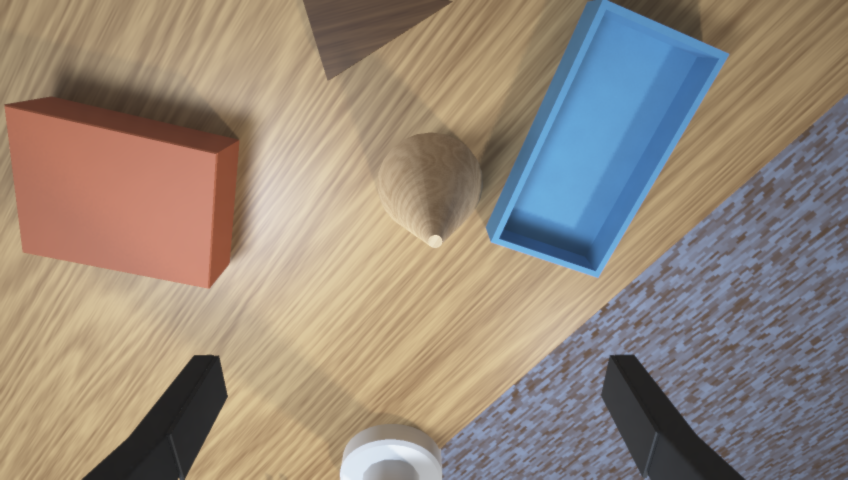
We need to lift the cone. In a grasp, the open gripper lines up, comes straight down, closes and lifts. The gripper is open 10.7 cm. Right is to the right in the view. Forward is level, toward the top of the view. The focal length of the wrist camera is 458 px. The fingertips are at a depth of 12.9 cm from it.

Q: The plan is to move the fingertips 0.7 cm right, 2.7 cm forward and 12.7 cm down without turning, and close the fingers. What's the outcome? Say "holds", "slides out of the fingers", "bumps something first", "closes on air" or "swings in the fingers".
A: closes on air
